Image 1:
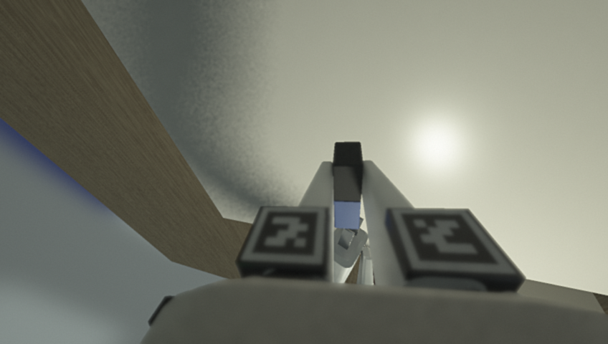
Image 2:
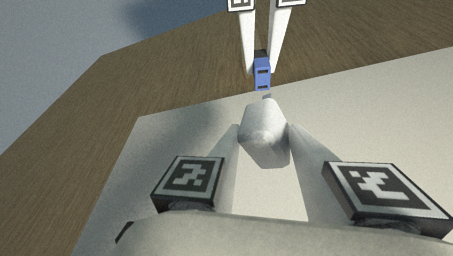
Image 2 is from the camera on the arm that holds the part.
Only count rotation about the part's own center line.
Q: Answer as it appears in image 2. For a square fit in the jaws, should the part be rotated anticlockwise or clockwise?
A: Clockwise
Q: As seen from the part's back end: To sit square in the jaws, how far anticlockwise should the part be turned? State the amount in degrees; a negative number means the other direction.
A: -28
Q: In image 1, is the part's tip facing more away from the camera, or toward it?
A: Toward
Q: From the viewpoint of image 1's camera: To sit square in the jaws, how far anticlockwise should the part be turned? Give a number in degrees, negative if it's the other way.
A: 28
